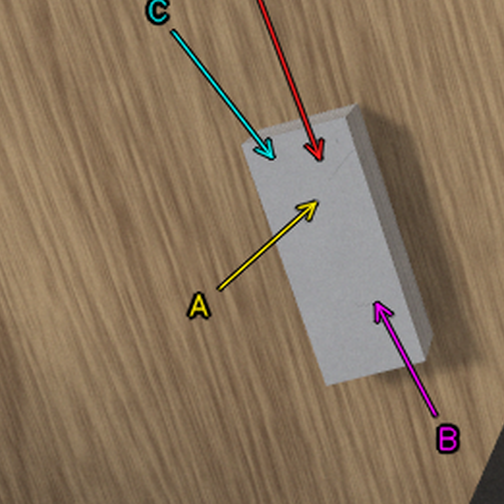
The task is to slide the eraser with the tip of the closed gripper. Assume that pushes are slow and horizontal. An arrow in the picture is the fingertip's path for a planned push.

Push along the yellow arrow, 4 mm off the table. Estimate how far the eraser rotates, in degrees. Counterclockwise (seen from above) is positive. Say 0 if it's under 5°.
-25
